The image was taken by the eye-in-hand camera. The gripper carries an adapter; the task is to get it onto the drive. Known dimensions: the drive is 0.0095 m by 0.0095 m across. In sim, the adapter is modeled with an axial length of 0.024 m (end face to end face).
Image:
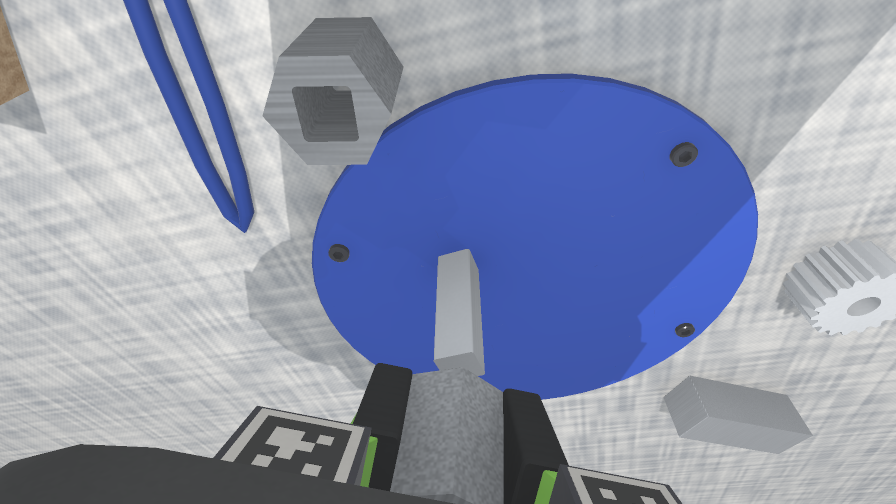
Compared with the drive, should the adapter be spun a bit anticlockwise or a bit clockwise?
anticlockwise
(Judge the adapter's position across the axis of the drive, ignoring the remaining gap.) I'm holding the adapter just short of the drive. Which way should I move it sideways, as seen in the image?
Right.
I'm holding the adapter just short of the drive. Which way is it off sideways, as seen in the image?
Left.
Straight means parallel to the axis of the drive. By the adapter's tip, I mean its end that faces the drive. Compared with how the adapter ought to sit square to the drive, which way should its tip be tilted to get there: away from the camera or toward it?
Toward it
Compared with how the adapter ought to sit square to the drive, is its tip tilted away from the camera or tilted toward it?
Away from the camera
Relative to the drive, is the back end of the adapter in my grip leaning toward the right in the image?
No
